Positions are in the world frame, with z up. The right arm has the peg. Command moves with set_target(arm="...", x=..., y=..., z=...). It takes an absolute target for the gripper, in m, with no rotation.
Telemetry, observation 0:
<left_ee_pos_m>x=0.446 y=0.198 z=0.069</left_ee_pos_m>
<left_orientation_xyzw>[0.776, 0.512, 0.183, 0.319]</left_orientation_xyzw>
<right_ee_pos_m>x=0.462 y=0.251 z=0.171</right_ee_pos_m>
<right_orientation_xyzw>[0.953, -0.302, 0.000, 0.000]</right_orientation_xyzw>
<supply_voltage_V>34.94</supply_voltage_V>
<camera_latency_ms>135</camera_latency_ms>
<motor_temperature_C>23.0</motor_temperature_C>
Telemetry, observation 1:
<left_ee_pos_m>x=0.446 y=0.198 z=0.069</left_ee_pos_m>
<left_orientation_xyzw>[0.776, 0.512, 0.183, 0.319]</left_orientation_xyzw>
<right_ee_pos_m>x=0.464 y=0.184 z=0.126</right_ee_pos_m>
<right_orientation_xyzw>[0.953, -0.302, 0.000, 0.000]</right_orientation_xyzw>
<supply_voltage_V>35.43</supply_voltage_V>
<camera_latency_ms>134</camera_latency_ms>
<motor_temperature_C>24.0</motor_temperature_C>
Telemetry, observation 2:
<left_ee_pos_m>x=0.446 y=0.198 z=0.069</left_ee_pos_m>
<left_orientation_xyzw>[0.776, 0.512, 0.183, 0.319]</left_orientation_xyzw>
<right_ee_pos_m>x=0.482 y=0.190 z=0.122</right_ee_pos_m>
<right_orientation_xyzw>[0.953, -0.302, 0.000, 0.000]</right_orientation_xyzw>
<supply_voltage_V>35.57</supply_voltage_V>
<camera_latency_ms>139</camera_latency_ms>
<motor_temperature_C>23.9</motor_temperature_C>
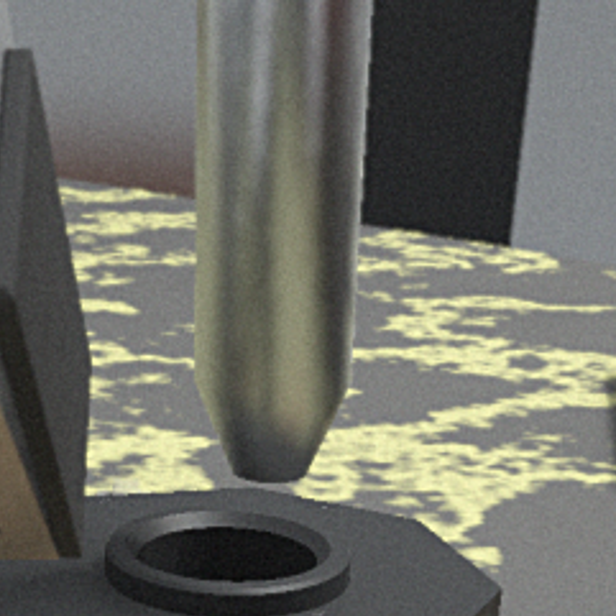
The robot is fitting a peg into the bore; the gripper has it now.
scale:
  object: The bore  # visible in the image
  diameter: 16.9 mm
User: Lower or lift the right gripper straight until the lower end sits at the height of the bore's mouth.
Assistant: set_target(arm="right", x=0.482, y=0.190, z=0.115)

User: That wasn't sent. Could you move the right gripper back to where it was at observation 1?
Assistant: set_target(arm="right", x=0.464, y=0.184, z=0.126)
